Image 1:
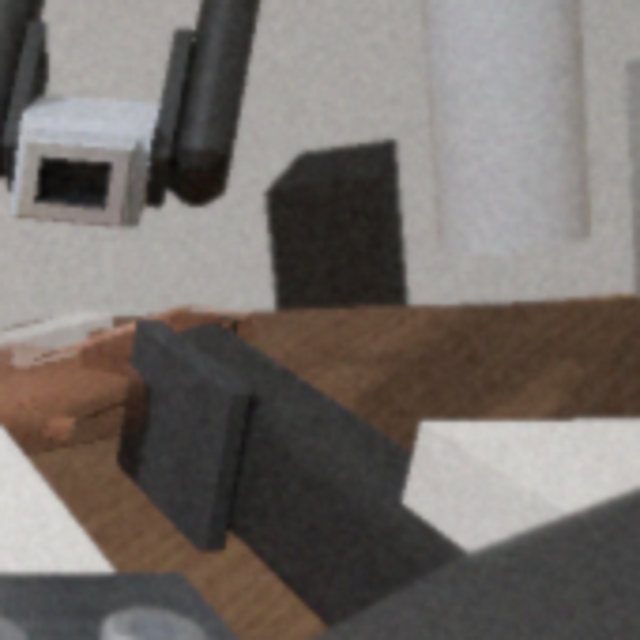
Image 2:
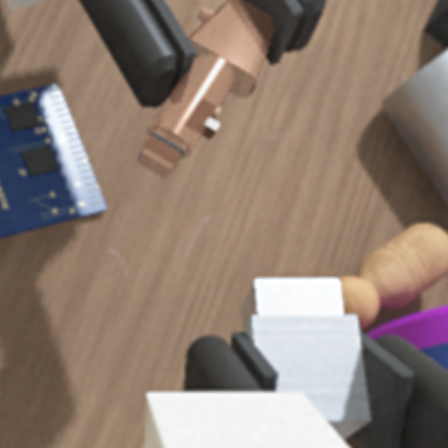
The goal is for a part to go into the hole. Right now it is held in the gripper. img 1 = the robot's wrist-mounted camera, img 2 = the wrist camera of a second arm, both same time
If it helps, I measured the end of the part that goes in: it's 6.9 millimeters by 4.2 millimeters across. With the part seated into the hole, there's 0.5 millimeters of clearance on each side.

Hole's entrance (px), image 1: (72, 183)
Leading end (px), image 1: (227, 325)
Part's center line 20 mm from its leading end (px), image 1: (107, 370)
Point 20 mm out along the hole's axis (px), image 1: (50, 220)
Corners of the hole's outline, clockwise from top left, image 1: (42, 160), (109, 166), (102, 206), (37, 200)
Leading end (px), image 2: (153, 166)
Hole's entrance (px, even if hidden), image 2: (287, 291)
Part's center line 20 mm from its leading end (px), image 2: (201, 90)
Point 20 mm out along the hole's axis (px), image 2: (276, 185)
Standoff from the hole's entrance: 28.6 mm
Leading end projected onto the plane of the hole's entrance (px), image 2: (160, 308)
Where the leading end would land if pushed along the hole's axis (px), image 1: (234, 255)
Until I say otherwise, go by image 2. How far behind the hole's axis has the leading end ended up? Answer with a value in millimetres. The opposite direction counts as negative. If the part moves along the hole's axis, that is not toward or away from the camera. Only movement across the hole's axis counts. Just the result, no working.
1.9
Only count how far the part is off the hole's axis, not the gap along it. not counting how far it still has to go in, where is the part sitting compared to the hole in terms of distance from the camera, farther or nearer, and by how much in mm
farther, 1.9 mm
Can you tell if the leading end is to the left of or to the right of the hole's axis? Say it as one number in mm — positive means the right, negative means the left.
-20.9
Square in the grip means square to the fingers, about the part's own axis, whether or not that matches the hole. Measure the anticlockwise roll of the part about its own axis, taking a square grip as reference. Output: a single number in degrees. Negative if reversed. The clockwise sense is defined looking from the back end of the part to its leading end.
9.8
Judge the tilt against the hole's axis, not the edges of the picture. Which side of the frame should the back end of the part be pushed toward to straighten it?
Left
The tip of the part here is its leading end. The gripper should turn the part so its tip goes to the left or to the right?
So the tip goes to the right.
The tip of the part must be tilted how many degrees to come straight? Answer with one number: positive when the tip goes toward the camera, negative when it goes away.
-10.5°
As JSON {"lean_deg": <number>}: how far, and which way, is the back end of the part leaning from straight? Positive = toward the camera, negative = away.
{"lean_deg": -10.5}
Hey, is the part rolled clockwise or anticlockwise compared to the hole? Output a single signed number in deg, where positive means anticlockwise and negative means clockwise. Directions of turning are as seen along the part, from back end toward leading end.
7.9
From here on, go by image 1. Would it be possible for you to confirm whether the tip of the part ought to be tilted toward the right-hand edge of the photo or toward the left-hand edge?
It ought to be tilted toward the left-hand edge.
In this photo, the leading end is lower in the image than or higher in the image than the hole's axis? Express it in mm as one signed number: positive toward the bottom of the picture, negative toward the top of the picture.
6.9
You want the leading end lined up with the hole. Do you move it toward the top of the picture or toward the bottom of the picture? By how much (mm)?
6.9 mm up
